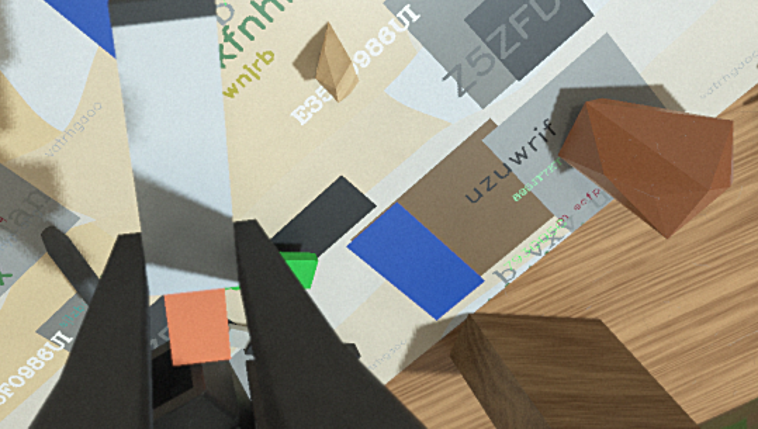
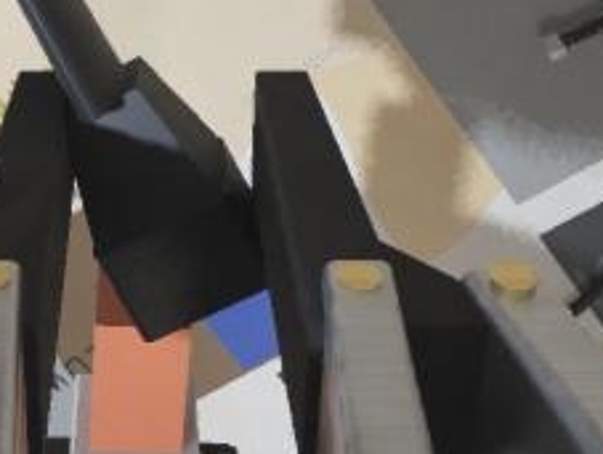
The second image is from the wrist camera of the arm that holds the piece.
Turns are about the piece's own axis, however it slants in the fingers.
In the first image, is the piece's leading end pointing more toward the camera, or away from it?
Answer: toward

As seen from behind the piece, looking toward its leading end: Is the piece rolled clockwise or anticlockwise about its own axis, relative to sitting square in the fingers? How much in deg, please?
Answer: clockwise, 2 deg

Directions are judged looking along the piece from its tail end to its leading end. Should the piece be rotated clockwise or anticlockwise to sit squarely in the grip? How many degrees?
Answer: anticlockwise, 2 deg
